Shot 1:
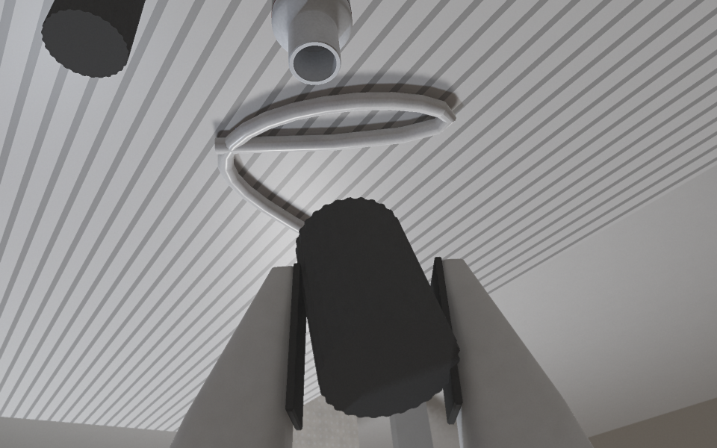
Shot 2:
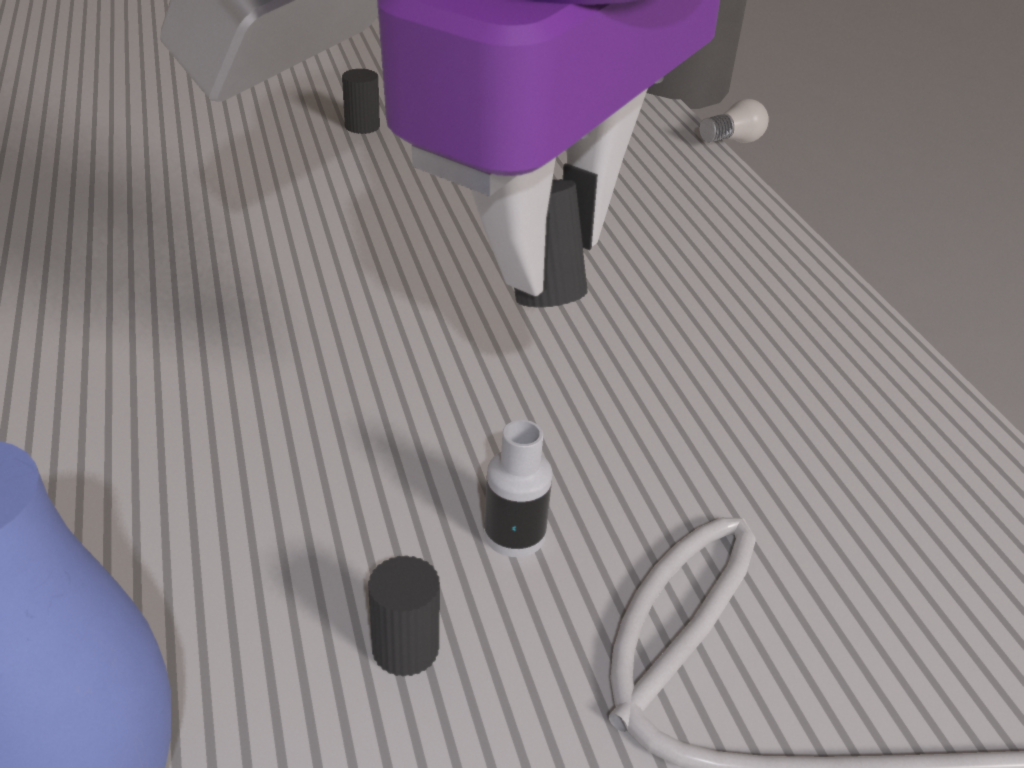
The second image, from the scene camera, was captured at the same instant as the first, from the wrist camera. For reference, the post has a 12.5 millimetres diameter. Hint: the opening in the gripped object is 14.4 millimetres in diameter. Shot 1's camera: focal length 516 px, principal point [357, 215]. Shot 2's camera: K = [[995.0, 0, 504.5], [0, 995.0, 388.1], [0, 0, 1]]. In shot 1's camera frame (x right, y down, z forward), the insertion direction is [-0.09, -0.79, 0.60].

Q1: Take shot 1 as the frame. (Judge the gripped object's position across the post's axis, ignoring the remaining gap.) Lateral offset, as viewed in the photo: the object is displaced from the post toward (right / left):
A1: Right
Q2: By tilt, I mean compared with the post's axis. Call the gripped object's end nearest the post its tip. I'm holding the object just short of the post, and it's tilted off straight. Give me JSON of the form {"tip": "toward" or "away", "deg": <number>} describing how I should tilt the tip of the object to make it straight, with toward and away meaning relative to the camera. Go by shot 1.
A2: {"tip": "toward", "deg": 19}
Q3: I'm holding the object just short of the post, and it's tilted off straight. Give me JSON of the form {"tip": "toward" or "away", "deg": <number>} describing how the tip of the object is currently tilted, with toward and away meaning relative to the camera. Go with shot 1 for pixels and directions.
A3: {"tip": "away", "deg": 19}
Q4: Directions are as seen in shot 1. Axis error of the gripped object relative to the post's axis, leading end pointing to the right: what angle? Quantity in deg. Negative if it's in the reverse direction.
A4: -7
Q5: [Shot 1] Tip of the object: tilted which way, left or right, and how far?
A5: 7° to the left
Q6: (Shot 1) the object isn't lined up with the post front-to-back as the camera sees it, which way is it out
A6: back, away from the camera
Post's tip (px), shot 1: [315, 64]
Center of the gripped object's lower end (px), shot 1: [349, 243]
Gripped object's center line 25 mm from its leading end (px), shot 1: [382, 344]
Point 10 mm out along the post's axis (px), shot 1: [316, 91]
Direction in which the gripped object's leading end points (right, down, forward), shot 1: [-0.20, -0.54, 0.82]
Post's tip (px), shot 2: [523, 432]
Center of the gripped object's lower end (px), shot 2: [551, 295]
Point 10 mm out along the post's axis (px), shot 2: [525, 408]
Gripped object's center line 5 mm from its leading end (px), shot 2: [549, 278]
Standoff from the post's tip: 49.8 mm
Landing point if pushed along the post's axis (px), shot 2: [538, 430]
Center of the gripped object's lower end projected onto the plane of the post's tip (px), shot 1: [332, 73]
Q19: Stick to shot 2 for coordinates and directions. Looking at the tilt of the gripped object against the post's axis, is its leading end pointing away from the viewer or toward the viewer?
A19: Toward
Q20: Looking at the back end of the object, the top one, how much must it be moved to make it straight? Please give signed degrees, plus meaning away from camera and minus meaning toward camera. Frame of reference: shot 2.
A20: -16°
